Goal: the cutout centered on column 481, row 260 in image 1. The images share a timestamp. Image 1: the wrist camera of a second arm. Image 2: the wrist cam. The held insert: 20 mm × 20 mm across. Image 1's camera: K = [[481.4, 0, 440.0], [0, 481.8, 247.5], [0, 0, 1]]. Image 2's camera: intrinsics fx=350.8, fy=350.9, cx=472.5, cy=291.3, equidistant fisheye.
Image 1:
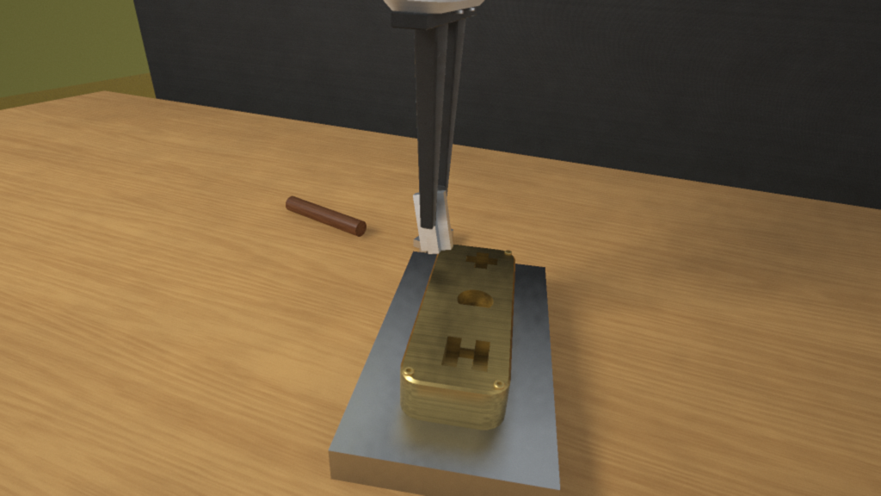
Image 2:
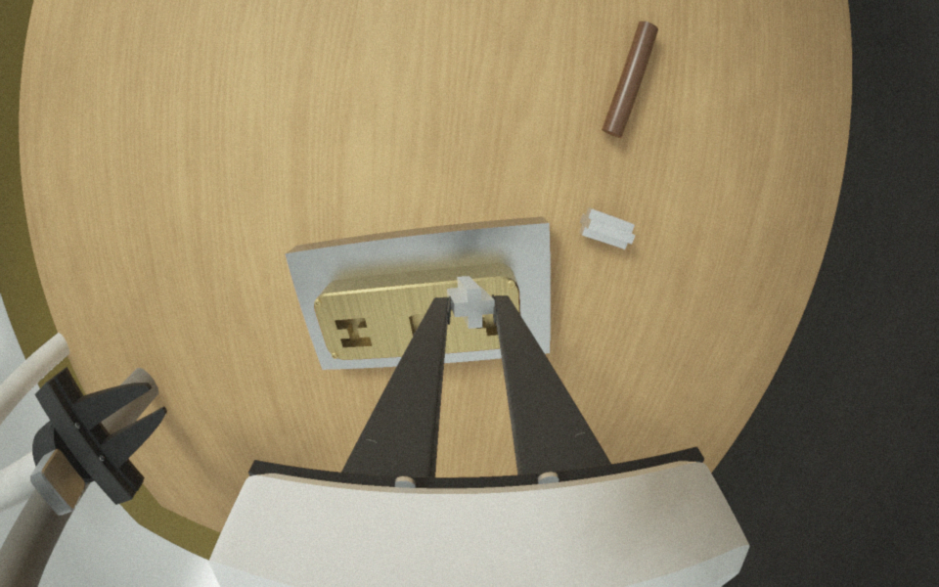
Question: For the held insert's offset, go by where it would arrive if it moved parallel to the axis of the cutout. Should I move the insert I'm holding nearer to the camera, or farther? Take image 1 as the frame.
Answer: I should move it farther.
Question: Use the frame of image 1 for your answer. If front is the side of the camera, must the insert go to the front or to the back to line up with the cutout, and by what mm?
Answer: To the back, 13.0 mm.
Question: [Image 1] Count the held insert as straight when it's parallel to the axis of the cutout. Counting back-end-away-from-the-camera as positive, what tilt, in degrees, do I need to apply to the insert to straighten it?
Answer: -11 degrees
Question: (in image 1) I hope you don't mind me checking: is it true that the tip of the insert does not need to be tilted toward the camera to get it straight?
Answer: Yes
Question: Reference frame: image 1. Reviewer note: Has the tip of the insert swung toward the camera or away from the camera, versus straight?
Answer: The tip has swung 11° toward the camera.
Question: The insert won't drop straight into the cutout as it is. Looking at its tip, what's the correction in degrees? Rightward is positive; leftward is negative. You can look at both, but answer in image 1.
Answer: -11°
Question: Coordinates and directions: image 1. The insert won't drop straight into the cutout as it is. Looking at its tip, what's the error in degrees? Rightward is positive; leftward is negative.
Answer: +11°
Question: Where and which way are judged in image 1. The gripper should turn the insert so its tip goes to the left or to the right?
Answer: So the tip goes to the left.
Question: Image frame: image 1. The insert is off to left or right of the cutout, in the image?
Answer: Left
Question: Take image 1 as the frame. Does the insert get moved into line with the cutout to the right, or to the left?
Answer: right
